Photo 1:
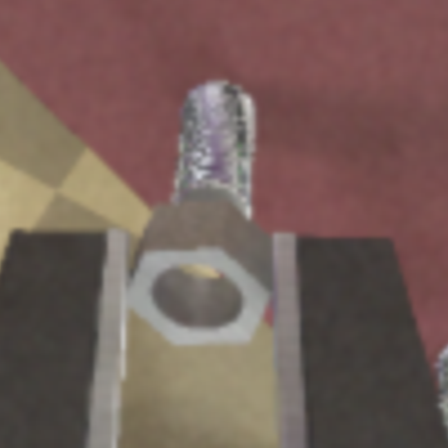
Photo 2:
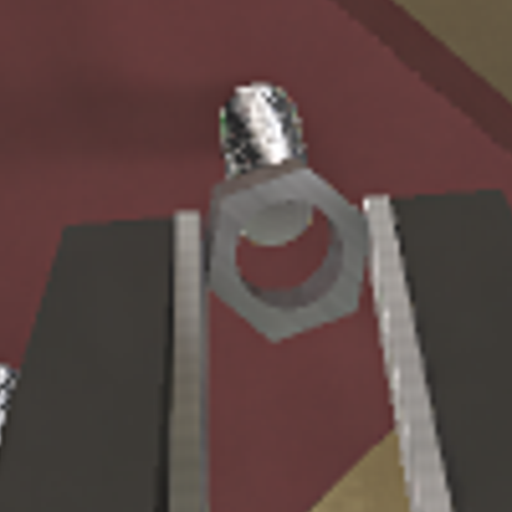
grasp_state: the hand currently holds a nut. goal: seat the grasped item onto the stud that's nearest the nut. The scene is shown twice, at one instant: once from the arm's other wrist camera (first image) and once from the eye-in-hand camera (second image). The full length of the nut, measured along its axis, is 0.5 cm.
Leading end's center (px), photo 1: (207, 245)
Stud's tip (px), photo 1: (210, 215)
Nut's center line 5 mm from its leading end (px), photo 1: (197, 296)
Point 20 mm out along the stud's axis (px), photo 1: (199, 375)
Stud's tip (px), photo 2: (272, 208)
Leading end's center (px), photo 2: (278, 238)
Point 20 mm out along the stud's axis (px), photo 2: (293, 357)
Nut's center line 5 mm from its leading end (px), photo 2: (289, 254)
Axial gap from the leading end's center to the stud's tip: 4 mm
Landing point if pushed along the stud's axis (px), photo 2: (273, 209)
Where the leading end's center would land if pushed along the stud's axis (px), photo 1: (209, 214)
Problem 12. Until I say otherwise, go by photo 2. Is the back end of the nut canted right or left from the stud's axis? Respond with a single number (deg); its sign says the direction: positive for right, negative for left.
6.4
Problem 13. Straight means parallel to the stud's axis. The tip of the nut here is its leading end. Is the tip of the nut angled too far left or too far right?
Too far left
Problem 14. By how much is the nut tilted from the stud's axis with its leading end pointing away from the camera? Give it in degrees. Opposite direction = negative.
13.4
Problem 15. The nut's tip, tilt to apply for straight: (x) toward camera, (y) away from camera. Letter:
x
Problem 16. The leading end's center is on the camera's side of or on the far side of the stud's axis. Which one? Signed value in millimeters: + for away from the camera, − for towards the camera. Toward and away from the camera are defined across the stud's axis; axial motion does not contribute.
0
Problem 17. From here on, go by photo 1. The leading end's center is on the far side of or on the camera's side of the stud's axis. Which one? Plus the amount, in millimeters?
0 mm
